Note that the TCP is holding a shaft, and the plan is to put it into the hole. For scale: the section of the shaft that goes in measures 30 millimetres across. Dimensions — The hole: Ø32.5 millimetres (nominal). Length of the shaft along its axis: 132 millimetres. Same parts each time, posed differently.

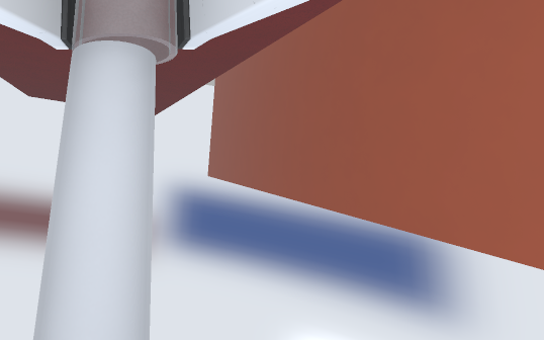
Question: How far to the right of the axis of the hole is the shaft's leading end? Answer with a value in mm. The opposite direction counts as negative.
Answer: -4

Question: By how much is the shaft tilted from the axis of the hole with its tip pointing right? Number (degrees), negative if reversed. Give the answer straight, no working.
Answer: 1.8

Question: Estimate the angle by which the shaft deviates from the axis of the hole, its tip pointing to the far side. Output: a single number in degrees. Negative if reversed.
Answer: 5.1
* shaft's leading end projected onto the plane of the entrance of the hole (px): (114, 53)

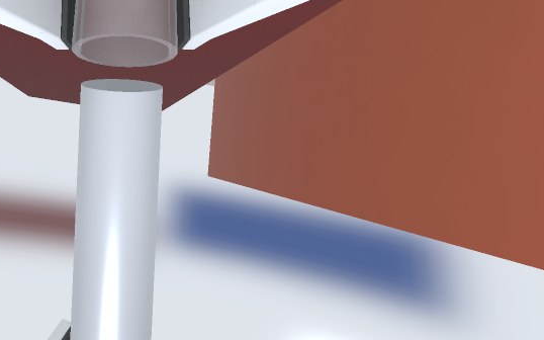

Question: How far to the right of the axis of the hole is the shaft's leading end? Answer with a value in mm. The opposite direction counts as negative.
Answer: -1

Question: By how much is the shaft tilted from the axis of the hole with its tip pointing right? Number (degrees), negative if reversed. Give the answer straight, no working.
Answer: 0.6

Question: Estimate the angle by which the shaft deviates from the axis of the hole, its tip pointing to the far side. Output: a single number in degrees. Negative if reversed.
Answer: -21.8
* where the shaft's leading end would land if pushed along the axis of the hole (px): (122, 59)

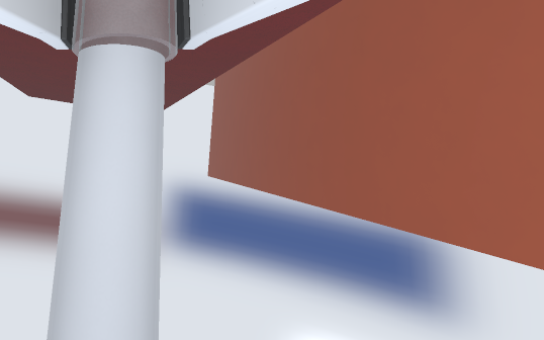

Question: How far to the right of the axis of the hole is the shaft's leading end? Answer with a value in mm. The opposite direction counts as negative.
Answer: -1

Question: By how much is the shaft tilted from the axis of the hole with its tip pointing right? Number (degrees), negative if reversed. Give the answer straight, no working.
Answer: 1.7

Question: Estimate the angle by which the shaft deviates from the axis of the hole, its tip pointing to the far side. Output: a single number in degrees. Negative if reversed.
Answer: -0.8
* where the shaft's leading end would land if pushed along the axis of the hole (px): (122, 50)

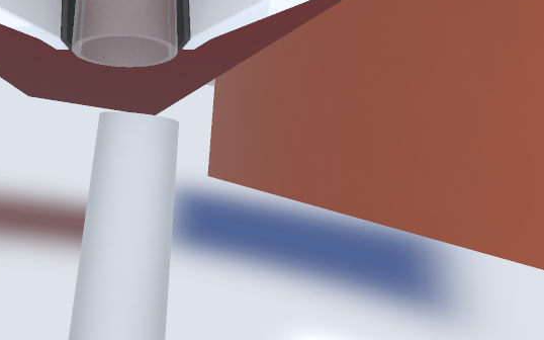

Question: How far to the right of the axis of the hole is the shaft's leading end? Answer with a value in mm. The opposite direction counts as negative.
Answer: 6

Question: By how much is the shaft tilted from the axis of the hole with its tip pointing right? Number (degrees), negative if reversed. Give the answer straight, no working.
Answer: 4.9

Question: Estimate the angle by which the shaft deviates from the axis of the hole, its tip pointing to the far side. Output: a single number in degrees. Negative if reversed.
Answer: -1.4
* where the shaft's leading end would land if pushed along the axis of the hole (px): (139, 65)

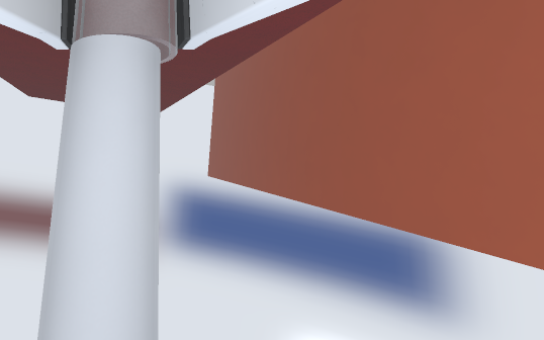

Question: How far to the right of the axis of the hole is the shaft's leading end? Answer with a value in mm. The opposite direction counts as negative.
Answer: -3

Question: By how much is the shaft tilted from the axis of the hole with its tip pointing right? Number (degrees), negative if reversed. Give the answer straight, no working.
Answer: 1.0

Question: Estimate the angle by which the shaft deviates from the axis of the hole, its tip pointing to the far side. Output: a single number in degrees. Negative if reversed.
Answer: 2.0
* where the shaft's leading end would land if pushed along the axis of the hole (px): (116, 45)

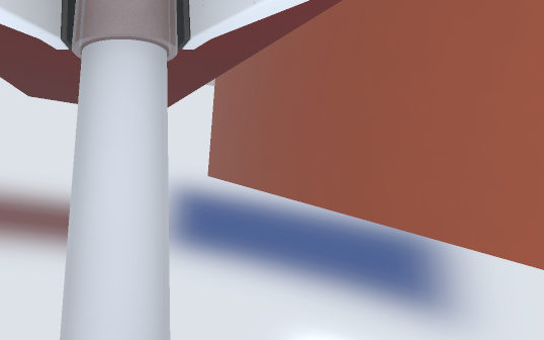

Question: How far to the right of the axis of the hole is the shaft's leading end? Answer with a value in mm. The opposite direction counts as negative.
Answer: 0

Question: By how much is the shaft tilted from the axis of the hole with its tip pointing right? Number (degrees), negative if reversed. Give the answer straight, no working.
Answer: 0.0

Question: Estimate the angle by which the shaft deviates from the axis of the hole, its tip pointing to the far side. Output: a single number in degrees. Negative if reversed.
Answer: 0.0
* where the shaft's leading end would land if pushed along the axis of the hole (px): (124, 52)
